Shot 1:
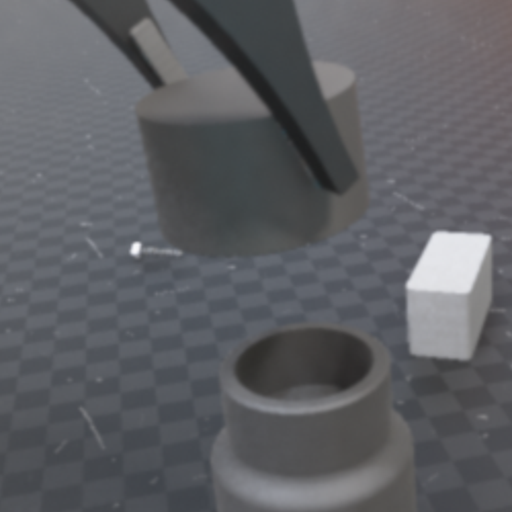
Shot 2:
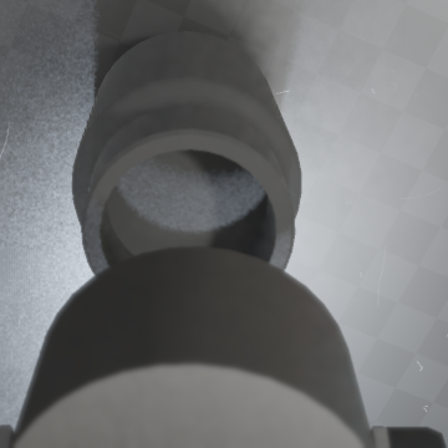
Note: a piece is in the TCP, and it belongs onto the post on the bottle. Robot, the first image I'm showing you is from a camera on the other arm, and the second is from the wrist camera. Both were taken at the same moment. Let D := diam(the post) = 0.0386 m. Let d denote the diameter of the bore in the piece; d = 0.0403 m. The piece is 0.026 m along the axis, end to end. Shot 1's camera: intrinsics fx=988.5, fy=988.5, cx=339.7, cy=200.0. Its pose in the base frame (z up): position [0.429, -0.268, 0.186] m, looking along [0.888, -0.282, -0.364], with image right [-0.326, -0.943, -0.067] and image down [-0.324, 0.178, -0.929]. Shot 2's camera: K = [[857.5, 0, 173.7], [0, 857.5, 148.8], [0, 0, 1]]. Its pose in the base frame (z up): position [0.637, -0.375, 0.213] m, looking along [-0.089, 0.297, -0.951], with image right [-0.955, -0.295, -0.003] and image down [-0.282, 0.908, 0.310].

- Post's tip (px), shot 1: (304, 362)
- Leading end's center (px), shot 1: (265, 212)
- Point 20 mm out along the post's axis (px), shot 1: (296, 282)
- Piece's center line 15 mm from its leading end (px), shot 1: (254, 144)
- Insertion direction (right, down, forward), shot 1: [0.07, 0.93, 0.36]
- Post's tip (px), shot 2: (188, 233)
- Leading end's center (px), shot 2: (194, 386)
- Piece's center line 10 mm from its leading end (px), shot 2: (193, 434)
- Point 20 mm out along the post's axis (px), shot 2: (189, 284)
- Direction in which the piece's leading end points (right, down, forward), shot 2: [0.04, -0.35, 0.93]
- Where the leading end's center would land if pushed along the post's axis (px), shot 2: (190, 265)
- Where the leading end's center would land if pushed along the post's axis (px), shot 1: (282, 372)

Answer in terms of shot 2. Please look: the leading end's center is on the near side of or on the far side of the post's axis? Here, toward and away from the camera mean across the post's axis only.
Far side

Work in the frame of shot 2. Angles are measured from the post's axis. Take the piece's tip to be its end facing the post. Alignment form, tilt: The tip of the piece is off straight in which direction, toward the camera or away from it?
The tip is off straight by 3° toward the camera.

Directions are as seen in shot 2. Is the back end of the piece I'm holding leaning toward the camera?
No.

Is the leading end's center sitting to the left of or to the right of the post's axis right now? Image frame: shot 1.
Left

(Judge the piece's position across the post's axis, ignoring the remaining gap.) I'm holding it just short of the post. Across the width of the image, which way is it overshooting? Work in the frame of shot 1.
To the left.
